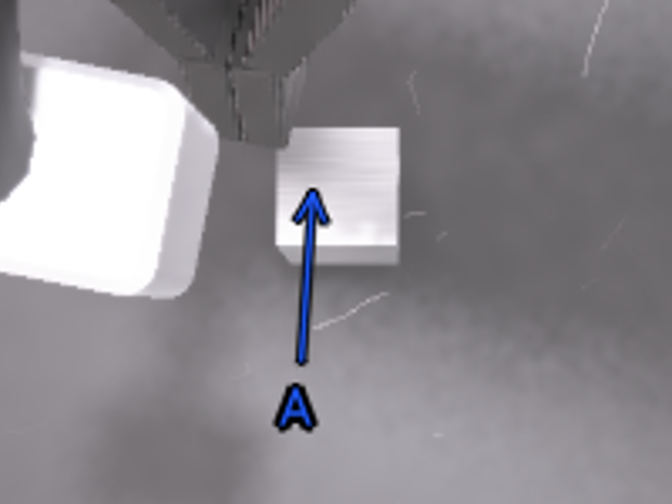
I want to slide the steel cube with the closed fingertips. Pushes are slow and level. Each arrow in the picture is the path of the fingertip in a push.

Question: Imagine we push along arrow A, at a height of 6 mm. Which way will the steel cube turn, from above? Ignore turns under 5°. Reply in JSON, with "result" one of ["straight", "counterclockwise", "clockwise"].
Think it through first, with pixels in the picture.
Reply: The push goes from (301, 361) to (312, 193).
In the picture, it goes mostly up.
The center of mass is at (341, 199). Projected to the push's height, it's at (343, 206).
The push's line passes left of the center of mass.
Pushing up, left of the center of mass, turns it clockwise.
Answer: {"result": "clockwise"}
